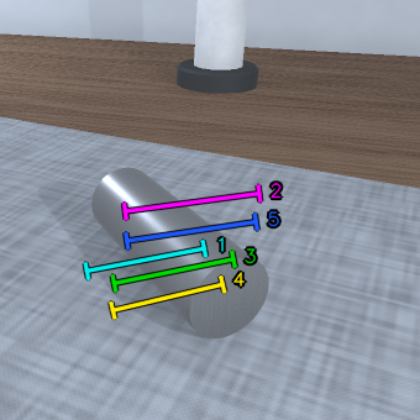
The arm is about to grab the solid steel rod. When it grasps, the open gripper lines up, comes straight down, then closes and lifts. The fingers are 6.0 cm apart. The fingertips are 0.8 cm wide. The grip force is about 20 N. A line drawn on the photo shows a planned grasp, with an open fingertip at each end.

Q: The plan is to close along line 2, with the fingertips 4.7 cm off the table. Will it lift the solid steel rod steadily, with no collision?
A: No
